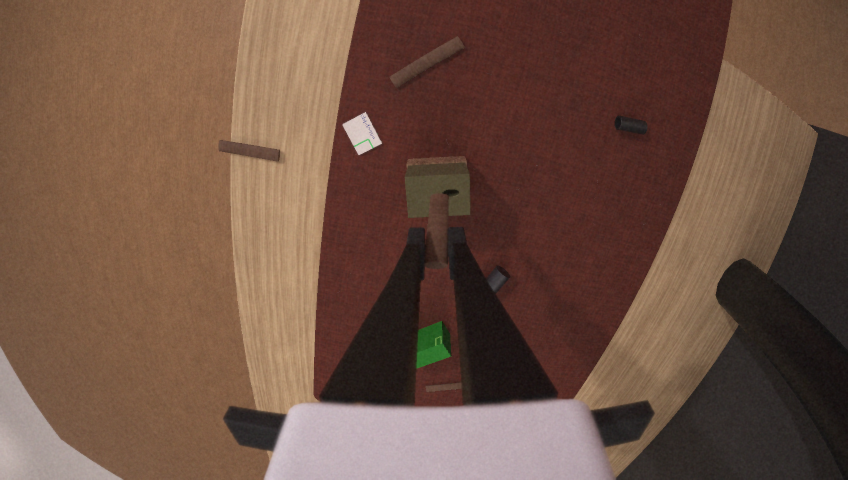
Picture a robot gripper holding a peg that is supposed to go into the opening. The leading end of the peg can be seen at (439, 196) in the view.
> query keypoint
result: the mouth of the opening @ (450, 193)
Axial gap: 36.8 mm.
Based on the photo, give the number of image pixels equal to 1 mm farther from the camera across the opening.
1.3

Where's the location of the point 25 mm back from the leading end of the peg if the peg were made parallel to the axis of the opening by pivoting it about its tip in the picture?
(440, 210)

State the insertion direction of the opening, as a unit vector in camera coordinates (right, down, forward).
[0.02, -0.43, 0.90]

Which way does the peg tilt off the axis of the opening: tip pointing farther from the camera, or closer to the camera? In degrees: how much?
11.0 degrees closer

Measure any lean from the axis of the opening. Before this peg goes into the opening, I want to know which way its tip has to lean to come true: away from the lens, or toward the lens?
Away from the lens

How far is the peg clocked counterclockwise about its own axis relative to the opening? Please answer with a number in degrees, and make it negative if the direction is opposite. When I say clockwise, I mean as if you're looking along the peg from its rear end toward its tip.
-2.0

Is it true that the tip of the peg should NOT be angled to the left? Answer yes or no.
no

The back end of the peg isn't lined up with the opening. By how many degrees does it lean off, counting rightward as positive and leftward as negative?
-3.6°

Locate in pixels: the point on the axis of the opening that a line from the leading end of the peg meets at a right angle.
(453, 210)

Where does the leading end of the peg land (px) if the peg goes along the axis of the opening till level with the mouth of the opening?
(438, 181)

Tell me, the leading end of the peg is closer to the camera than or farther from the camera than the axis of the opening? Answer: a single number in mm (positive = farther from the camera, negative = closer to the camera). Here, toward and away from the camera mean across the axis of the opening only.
-10.2

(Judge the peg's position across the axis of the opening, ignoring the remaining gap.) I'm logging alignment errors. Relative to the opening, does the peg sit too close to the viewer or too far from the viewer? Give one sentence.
It sits too close to the viewer.

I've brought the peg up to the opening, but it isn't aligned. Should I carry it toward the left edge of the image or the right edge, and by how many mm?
The right edge, 8.1 mm

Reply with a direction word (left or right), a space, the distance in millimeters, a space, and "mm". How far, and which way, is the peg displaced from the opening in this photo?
left 8.1 mm

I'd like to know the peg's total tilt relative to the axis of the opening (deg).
11.6
